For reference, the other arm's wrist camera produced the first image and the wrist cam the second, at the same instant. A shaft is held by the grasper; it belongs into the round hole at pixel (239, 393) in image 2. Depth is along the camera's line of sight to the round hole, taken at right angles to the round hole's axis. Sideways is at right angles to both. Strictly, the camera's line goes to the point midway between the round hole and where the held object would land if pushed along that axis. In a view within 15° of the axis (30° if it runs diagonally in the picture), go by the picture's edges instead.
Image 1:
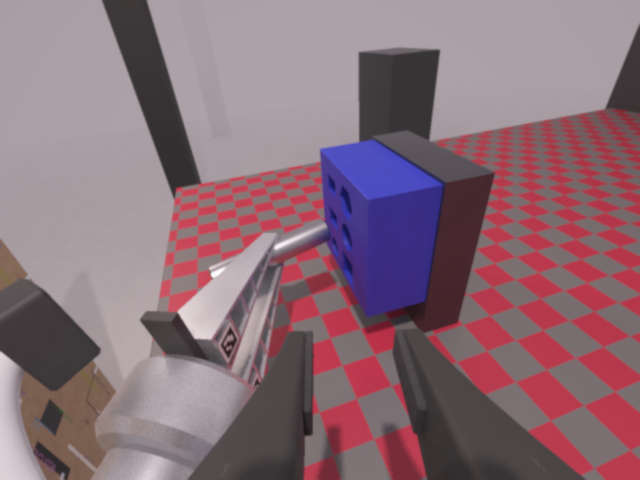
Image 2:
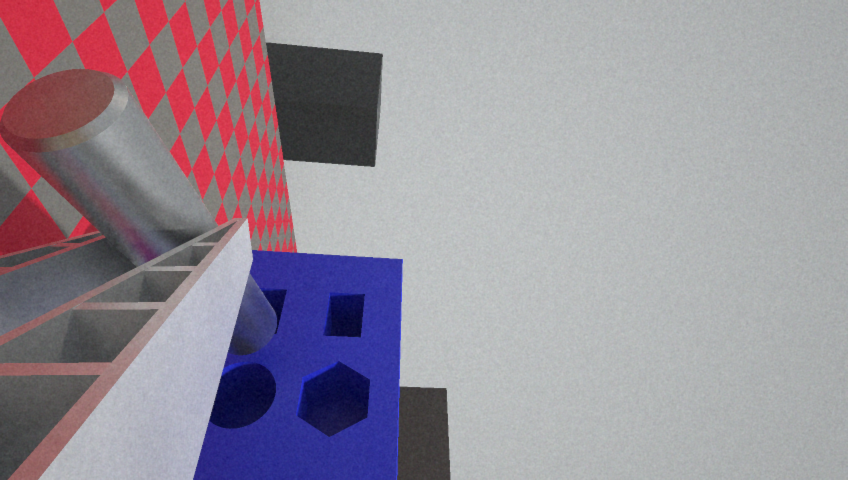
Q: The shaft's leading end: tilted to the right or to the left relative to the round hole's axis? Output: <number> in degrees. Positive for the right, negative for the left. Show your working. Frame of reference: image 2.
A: Leading end at [248, 328]
50 mm back along its center line: [189, 257]
If it were straight, that would be at [219, 232]
The difference has a component of 36.3 px to the left
At about 3.9 px/mm, that's 36.3 / 3.9 = 9.3 mm
Its back end leans asin(9.3 / 50) = 11° that way, so its leading end points to the right
Final answer: 11

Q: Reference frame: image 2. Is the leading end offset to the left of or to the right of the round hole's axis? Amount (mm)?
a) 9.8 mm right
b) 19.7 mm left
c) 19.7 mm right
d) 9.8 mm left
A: a

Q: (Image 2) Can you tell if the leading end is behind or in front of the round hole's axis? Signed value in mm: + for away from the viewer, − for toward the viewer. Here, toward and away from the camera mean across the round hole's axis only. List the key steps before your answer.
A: Image 2: leading end at [248, 328], round hole at [239, 393]
Image 1: leading end at [326, 229], round hole at [346, 237]
Let g be the gap along the axis, d the offset away from image 2's camera, and s the offset to the right in image 2
s ≈ 9.8 mm
In image 2 it looks 20.0 mm out along the axis: 0.48 g + 0.88 d - 0.05 s = 20.0
In image 1 it looks 16.1 mm out along the axis: 0.96 g + 0.27 d - 0.03 s = 16.1
Solving: g = 12.4 mm, d = 16.5 mm
Final answer: 16.5

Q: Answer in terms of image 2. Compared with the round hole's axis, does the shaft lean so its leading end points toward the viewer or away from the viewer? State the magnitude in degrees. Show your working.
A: If it were straight, the shaft would be seen about 35° from end-on
It's seen about 30° from end-on
Its back end leans 35 - 30 = 5° toward the viewer, so its leading end points away from the viewer
Final answer: 5° away
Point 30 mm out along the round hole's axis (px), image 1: [312, 245]
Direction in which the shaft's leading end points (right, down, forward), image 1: [0.88, -0.39, 0.27]
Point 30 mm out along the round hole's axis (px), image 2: [222, 350]
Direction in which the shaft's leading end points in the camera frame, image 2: [0.01, 0.55, 0.84]
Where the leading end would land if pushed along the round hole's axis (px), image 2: [253, 345]
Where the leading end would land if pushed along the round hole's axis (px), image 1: [339, 226]

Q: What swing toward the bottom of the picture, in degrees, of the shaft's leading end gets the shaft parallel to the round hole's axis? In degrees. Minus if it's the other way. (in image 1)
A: 11

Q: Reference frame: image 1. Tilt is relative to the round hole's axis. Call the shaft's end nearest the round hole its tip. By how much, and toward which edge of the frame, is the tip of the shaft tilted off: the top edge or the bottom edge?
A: 11° toward the top edge

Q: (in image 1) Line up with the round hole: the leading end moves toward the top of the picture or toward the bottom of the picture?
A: Down

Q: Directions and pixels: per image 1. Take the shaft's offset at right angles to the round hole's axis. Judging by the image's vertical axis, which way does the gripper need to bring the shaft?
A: Down

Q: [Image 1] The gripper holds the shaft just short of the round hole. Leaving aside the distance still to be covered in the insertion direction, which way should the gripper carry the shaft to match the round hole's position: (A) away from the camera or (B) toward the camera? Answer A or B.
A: B

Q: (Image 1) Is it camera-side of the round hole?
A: No.
